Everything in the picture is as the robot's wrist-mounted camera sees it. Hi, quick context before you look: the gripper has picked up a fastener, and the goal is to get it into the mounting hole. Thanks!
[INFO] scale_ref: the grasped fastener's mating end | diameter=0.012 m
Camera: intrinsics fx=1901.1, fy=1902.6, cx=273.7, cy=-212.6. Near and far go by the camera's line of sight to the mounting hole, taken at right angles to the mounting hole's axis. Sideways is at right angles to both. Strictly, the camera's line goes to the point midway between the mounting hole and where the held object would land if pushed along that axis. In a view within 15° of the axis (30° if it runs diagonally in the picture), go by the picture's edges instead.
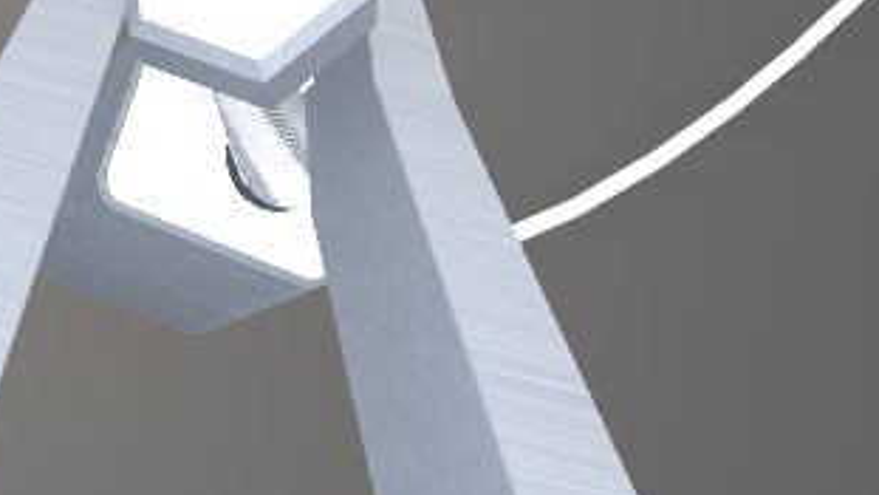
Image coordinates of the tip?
[291, 155]
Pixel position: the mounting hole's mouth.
[275, 159]
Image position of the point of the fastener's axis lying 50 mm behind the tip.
[258, 16]
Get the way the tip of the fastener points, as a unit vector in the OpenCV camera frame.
[0.06, 0.41, 0.91]
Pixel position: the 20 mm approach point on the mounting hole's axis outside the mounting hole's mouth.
[340, 121]
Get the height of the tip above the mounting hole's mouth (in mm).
17.8 mm
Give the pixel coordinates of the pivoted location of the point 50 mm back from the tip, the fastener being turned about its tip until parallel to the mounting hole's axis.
[503, 35]
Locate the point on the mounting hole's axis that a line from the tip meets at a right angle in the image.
[332, 125]
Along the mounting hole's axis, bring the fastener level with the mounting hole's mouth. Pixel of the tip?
[235, 187]
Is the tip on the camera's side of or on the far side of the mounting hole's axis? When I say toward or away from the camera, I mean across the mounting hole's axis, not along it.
camera's side
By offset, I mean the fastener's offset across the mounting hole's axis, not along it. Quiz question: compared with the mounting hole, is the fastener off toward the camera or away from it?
Toward it
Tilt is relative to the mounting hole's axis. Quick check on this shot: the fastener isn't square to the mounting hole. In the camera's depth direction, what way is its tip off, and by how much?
Away from the camera, 21°
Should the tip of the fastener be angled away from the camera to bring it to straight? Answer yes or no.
no
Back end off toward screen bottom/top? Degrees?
Toward screen top, 13°
